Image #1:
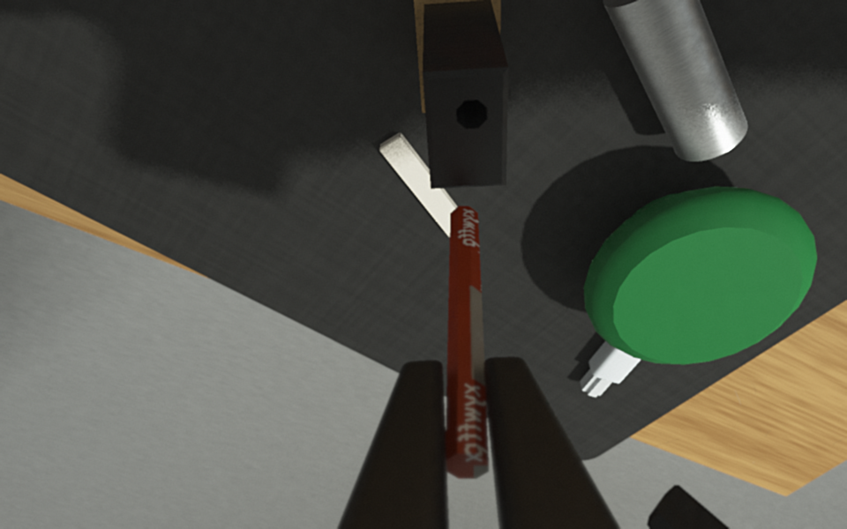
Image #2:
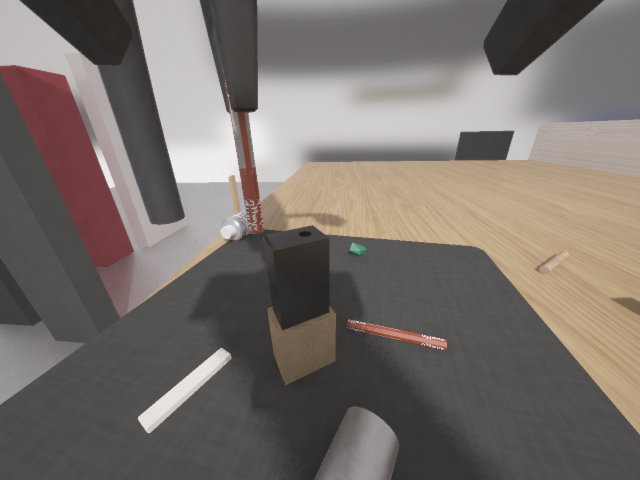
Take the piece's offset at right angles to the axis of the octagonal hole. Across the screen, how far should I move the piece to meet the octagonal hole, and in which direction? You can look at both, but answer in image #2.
25.5 mm to the right

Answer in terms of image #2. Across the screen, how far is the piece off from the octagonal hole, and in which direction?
25.5 mm to the left

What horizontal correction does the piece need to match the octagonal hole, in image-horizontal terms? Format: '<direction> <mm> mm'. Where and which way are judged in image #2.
right 25.5 mm

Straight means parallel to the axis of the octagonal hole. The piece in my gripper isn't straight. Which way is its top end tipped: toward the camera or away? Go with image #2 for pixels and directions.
Away from the camera.

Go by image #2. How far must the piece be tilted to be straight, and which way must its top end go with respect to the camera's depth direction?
2 degrees, top end toward the camera

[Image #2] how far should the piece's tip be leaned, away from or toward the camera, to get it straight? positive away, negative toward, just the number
+2°

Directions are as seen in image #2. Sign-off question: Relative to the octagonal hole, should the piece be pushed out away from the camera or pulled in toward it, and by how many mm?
Out away from the camera, 4.5 mm

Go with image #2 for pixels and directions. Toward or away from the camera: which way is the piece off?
Toward the camera
